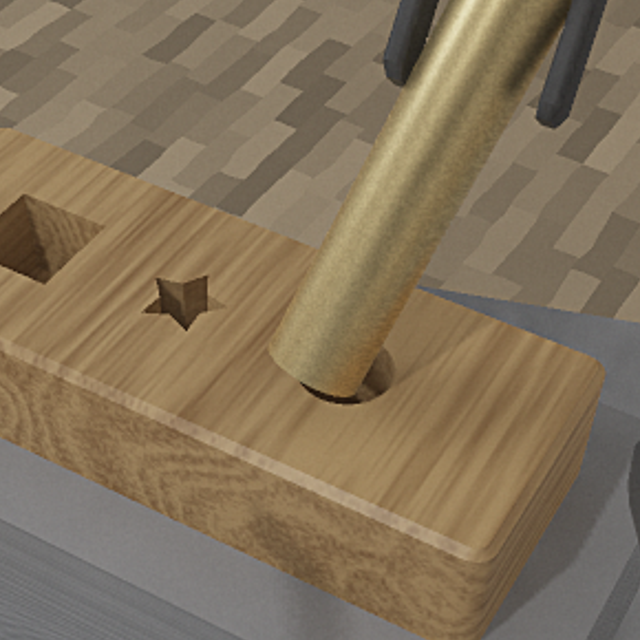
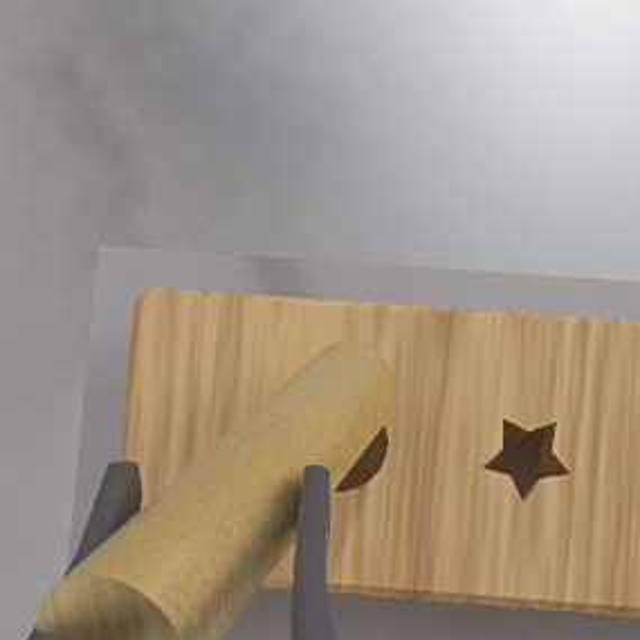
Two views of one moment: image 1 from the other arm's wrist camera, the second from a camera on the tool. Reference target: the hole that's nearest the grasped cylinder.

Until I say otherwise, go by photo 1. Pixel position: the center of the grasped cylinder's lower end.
(312, 368)
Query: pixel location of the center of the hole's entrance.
(345, 368)
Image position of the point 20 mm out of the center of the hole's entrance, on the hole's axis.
(351, 273)
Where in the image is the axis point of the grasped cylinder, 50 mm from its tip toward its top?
(474, 71)
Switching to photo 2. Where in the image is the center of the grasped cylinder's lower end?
(351, 388)
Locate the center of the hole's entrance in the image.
(338, 442)
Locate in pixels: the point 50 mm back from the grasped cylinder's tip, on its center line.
(231, 518)
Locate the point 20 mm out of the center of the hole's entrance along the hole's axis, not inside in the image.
(331, 421)
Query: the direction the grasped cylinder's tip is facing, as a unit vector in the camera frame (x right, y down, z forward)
[0.28, -0.43, 0.86]
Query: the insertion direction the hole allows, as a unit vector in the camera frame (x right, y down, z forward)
[0.04, 0.06, 1.00]
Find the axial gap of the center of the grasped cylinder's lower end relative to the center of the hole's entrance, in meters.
0.006 m
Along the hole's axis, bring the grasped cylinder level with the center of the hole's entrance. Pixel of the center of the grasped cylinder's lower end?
(353, 396)
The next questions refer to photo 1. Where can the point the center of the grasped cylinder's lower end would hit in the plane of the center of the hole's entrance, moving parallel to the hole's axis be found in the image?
(311, 394)
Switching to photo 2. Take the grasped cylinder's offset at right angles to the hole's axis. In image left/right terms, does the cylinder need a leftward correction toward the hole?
Yes
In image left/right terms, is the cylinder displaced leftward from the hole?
No
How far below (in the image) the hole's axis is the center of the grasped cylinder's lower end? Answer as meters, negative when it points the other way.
-0.008
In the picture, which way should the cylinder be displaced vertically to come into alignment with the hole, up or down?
Down
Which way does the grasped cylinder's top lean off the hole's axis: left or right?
Left
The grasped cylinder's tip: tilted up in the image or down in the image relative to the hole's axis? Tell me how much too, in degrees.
Up, 29°
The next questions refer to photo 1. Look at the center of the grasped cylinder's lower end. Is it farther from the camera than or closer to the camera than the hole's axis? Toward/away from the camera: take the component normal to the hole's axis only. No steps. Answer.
Closer
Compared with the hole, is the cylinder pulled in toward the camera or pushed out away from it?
Pulled in
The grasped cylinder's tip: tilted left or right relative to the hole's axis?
Left
